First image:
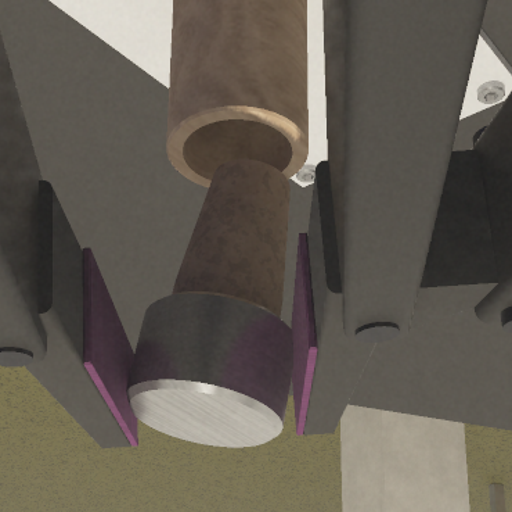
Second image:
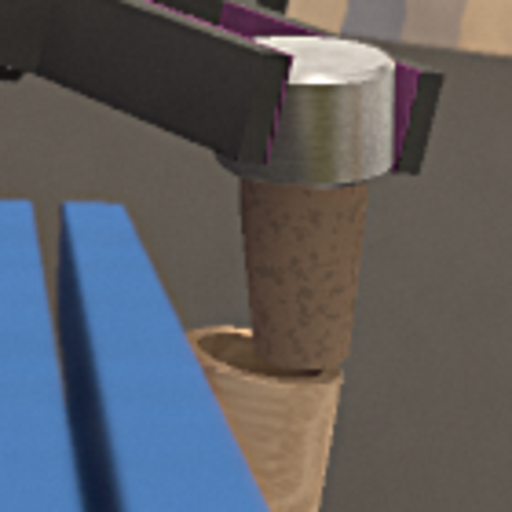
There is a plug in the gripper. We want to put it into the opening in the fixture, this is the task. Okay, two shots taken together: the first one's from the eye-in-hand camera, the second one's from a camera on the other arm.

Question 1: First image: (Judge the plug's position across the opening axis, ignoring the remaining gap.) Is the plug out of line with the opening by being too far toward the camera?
No
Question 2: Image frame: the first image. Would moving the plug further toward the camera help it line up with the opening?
Yes
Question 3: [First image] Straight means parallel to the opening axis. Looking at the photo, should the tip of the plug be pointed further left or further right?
It should be pointed further left.
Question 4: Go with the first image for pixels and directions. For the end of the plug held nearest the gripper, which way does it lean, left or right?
left
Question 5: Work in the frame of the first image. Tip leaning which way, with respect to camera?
Away from the camera.
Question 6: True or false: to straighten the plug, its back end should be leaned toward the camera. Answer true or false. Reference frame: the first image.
false
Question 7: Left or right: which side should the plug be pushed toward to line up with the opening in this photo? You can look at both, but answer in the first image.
left
